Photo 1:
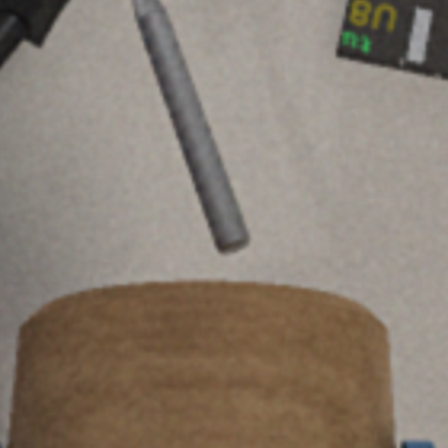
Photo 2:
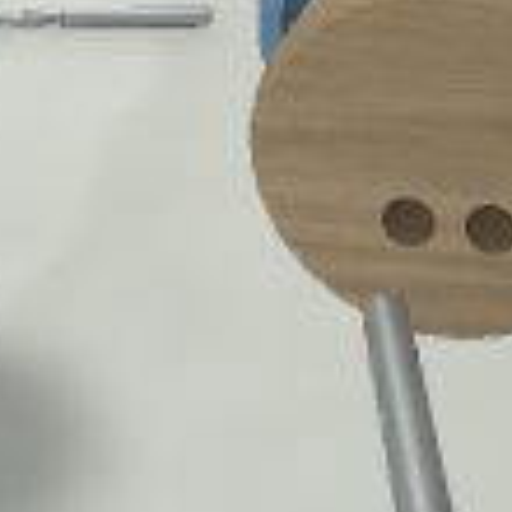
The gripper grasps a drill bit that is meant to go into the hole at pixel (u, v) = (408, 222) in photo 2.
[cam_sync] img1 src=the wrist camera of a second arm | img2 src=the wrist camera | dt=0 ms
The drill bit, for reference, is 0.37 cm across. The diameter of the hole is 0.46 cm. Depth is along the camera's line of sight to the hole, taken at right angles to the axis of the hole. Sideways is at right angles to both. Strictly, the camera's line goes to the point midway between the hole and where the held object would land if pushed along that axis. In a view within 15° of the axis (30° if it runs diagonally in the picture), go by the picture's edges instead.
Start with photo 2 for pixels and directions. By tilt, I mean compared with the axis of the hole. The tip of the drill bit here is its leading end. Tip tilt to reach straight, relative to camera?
9° toward the camera.
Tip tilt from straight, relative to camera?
9° away from the camera.
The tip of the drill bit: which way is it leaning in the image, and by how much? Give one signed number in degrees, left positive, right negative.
19°
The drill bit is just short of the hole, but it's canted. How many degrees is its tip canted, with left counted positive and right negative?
+19°
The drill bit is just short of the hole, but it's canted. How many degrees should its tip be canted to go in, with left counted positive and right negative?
-19°
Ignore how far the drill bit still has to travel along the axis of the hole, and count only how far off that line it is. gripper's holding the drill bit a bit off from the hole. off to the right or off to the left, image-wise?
to the right
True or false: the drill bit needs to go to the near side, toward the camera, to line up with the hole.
True
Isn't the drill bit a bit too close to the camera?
No
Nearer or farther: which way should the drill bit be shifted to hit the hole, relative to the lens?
Nearer
